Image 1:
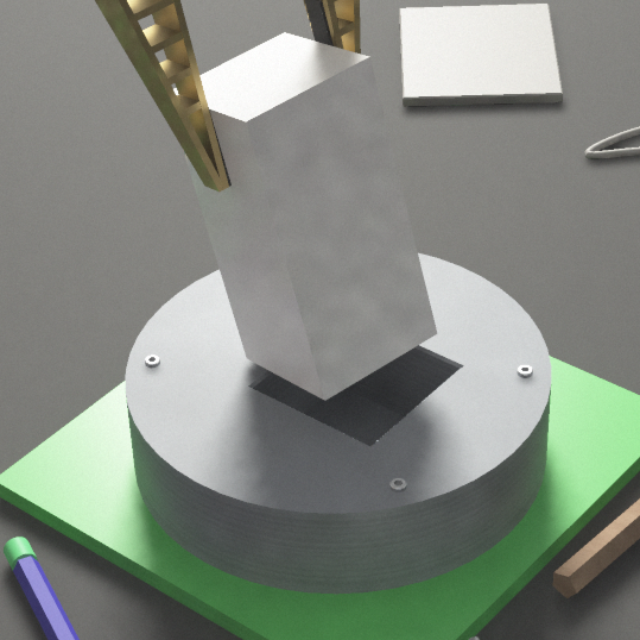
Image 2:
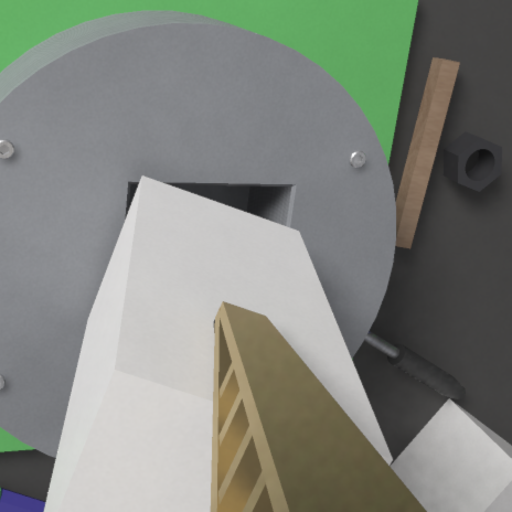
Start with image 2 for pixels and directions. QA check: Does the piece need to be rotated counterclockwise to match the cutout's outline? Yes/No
Yes
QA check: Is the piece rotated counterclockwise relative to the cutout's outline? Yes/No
No
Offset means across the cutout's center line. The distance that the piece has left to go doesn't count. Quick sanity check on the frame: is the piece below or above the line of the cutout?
Above
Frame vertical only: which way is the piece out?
Toward the top
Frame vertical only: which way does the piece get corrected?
Toward the bottom
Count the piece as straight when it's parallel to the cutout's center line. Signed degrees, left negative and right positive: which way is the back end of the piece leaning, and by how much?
-15°
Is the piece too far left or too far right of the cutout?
left
